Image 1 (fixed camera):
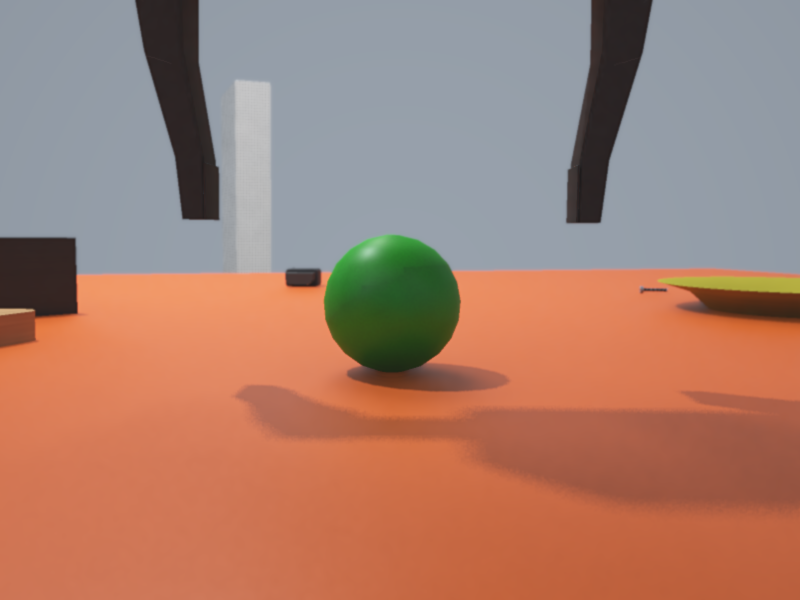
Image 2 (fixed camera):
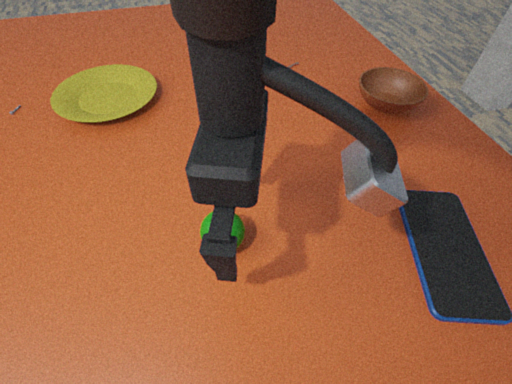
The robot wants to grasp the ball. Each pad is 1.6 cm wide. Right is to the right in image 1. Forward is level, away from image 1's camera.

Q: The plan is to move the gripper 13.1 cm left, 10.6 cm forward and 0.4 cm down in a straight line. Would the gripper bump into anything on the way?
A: No.
